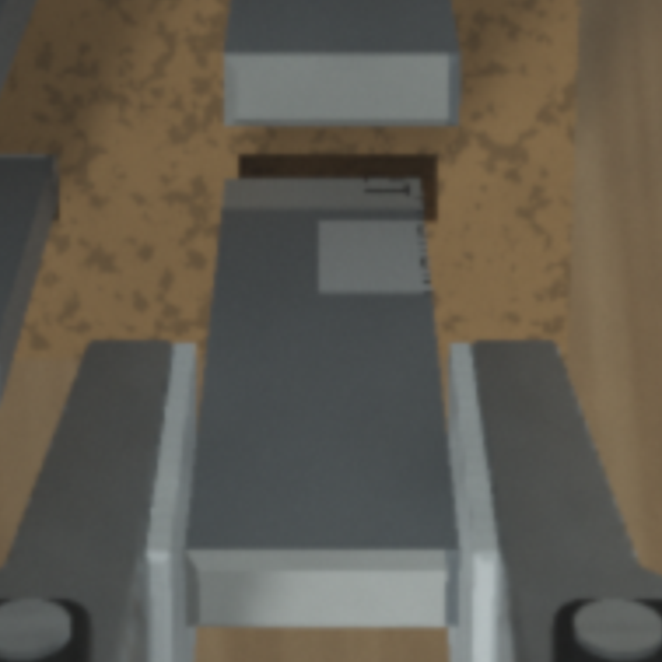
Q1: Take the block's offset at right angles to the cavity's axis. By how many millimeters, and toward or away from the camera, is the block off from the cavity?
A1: 0.7 mm toward the camera.

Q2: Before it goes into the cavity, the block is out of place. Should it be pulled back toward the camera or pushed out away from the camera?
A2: Pushed out

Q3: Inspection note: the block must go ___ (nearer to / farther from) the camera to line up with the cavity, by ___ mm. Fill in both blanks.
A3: Farther from, 0.7 mm

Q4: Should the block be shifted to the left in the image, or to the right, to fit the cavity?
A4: It should be shifted to the right.

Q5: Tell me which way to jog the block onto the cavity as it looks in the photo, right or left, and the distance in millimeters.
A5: Right, 1.4 millimeters
